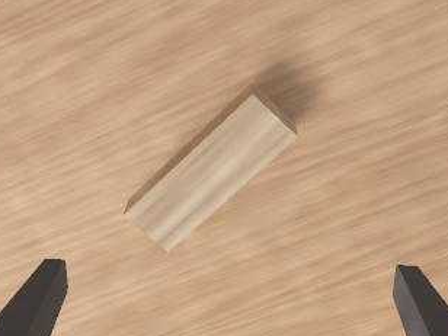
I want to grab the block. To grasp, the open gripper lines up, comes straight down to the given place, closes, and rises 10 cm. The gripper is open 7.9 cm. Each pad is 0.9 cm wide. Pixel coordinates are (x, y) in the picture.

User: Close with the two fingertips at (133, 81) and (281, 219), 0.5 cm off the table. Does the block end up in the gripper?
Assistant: Yes.
